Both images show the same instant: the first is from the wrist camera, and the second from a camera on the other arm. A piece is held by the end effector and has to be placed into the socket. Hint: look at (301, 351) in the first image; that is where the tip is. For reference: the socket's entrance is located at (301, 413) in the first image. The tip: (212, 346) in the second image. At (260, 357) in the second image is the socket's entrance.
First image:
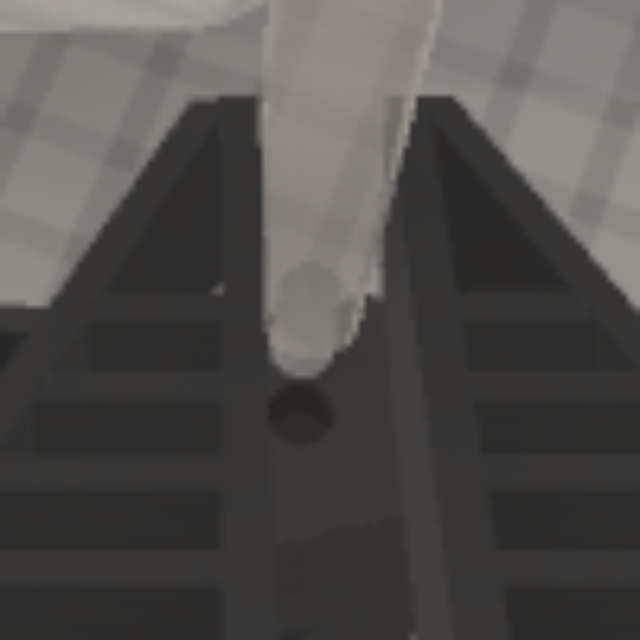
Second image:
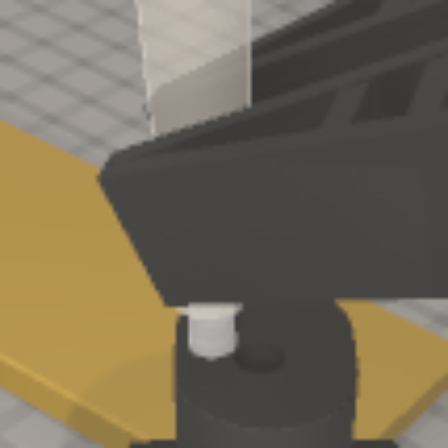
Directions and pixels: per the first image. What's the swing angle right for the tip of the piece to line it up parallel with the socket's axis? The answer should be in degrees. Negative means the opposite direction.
2
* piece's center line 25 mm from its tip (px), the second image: (198, 81)
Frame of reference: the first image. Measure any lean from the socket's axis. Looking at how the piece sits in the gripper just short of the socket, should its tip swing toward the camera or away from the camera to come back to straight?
Its tip should swing 4° away from the camera.
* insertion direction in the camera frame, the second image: [0.01, 0.73, 0.68]
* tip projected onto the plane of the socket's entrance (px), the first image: (301, 353)
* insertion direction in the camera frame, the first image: [0.03, 0.47, 0.88]
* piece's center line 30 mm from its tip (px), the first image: (341, 84)
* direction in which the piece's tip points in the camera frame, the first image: [-0.02, 0.53, 0.85]
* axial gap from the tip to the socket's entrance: 0.3 mm
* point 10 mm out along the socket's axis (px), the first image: (305, 346)
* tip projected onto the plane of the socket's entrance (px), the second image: (212, 348)
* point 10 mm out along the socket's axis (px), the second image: (263, 263)
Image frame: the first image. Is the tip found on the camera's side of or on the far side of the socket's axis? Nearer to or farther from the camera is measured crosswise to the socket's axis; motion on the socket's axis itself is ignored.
far side
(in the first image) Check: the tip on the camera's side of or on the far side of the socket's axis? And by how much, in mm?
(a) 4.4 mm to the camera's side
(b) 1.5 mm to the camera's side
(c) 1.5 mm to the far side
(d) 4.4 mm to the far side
d
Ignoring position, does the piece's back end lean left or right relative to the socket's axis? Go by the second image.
left
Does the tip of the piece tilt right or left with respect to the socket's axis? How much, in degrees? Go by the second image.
right, 3 degrees
